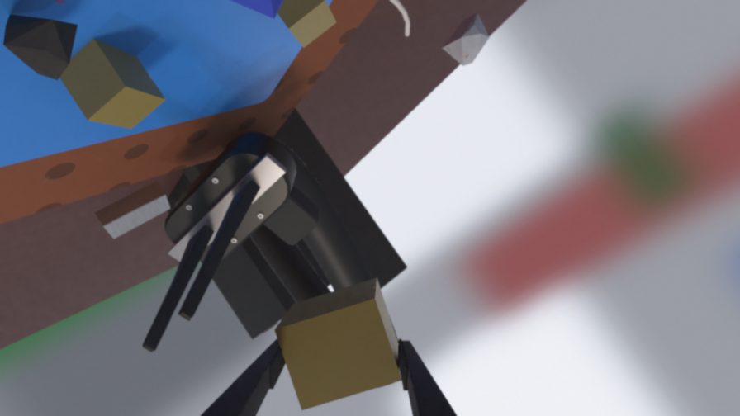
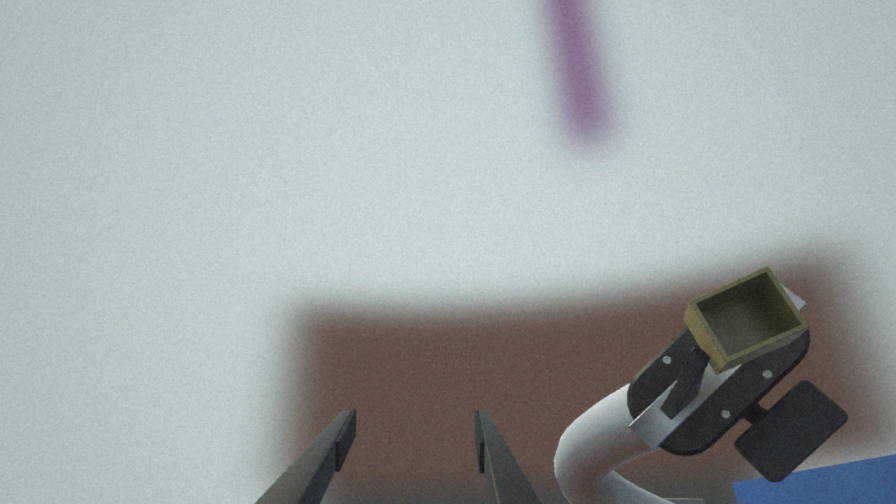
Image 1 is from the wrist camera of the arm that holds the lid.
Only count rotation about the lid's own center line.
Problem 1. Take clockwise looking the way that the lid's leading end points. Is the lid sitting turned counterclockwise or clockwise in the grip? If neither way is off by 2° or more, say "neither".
counterclockwise
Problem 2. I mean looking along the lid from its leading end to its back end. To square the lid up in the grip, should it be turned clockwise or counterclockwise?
counterclockwise
